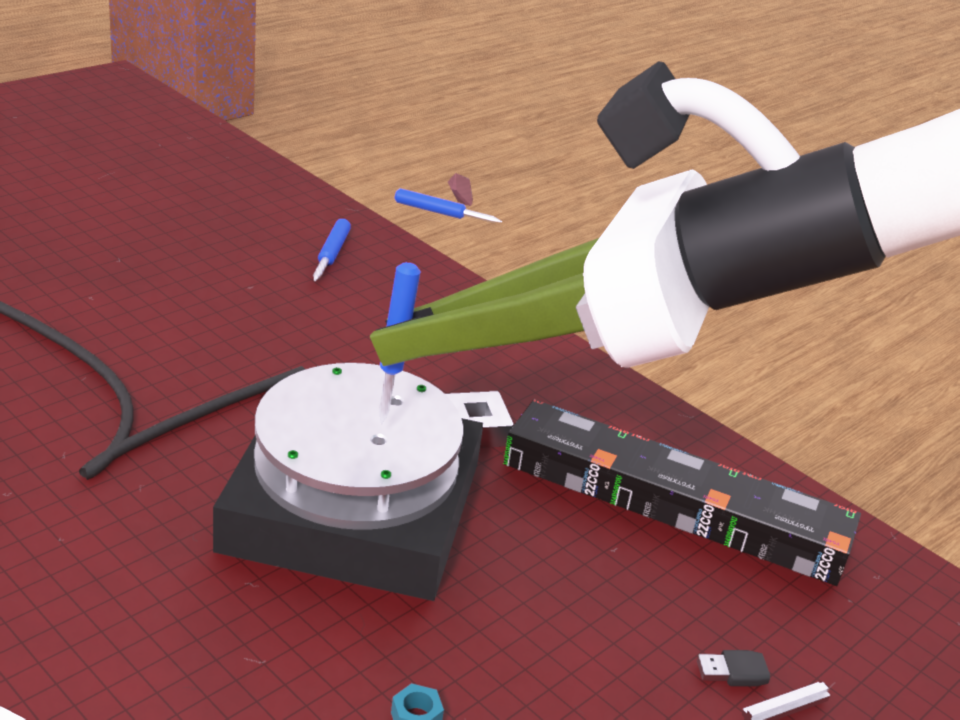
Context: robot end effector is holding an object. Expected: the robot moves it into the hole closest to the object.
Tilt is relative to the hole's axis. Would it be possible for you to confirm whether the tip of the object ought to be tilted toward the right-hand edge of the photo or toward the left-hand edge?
It ought to be tilted toward the right-hand edge.
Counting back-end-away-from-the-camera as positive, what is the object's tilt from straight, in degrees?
6 degrees
